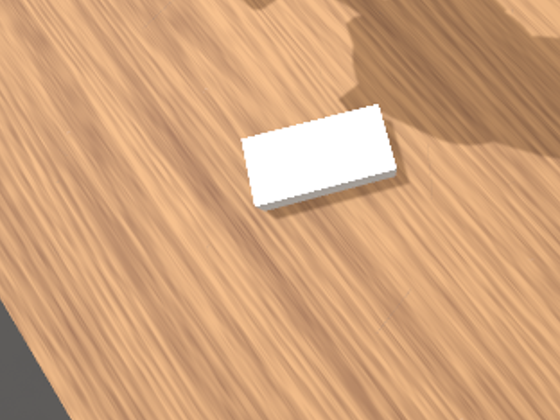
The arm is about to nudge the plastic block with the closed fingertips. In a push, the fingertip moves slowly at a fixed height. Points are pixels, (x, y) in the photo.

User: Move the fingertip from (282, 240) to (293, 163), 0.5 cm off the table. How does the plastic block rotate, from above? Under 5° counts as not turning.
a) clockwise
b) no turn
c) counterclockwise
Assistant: a
